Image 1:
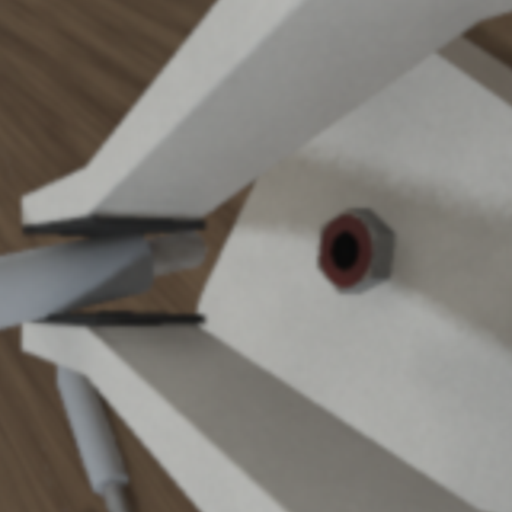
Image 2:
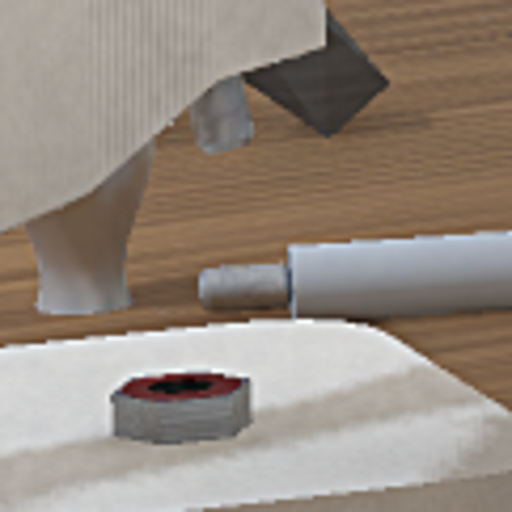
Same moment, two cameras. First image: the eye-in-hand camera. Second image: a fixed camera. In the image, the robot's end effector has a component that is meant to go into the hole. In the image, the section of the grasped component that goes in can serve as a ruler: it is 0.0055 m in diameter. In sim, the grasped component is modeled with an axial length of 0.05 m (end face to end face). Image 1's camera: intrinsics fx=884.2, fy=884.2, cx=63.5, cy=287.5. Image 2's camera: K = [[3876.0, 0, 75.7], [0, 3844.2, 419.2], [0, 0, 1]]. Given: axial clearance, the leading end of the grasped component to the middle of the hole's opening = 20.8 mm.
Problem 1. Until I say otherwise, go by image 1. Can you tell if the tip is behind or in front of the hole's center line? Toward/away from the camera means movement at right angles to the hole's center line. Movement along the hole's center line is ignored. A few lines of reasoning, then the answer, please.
Image 1: tip at (198, 247), hole at (344, 251)
Image 2: tip at (228, 149), hole at (180, 386)
Let g be the gap along the axis, d the offset away from image 1's camera, and s the offset downward in image 1
s ≈ -0.1 mm
In image 1 it looks 21.0 mm out along the axis: 0.72 g + 0.69 d = 21.0
In image 2 it looks 21.7 mm out along the axis: 0.98 g + 0.17 d + 0.14 s = 21.7
Solving: g = 20.6 mm, d = 8.9 mm
Answer: Behind
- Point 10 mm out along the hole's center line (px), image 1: (293, 249)
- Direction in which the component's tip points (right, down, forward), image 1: [0.88, -0.21, 0.43]
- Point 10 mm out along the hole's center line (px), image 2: (174, 280)
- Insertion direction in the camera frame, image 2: [0.06, 0.97, 0.23]
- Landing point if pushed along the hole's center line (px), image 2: (240, 368)
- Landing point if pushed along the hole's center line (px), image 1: (306, 249)
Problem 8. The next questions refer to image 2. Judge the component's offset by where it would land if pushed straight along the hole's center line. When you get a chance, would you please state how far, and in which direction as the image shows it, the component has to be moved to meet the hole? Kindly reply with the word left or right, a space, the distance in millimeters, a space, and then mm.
left 5.6 mm
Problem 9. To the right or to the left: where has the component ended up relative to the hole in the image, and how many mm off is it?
To the right, 5.6 mm
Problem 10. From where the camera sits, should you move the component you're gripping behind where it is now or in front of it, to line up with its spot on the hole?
In front
